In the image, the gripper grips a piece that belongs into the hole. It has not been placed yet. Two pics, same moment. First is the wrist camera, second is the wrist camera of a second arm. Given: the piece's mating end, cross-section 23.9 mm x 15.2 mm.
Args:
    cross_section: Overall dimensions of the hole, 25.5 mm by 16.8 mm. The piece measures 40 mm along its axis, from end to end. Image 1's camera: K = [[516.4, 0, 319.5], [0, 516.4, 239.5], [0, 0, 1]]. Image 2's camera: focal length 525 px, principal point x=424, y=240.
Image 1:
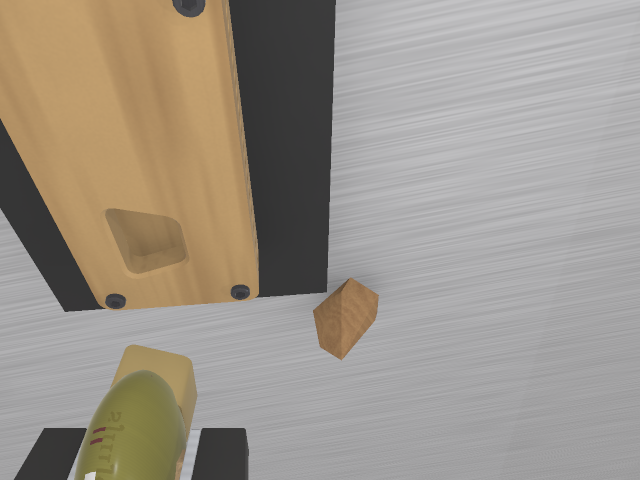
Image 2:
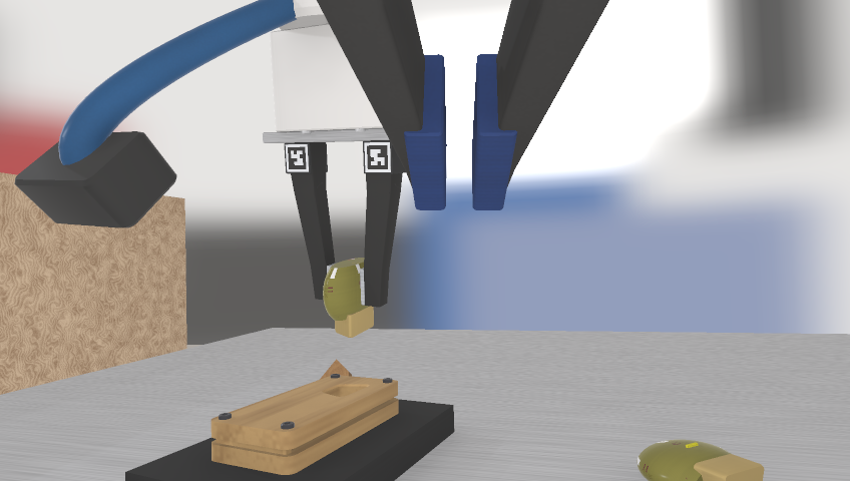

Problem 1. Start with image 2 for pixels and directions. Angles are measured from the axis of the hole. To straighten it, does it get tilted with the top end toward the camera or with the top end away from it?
Top away
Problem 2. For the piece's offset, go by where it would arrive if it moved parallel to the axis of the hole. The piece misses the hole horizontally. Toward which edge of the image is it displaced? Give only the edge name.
right
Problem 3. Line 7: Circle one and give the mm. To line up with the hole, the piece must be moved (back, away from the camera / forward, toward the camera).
Forward, toward the camera, 15 mm
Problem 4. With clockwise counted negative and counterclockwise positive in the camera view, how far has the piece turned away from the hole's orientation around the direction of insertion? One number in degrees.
-2°
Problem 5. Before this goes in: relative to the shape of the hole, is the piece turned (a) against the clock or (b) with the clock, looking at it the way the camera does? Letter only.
b
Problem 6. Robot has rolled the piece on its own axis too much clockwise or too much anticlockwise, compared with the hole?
clockwise
